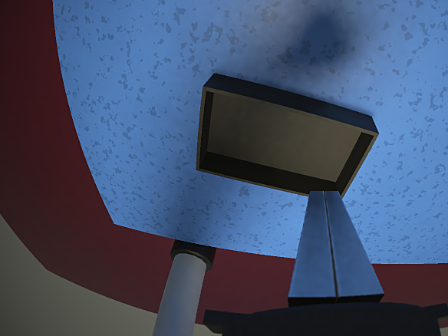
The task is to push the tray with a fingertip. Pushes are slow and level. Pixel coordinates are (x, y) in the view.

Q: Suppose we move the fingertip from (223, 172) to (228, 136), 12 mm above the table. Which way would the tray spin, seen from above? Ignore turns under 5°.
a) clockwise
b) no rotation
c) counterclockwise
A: a
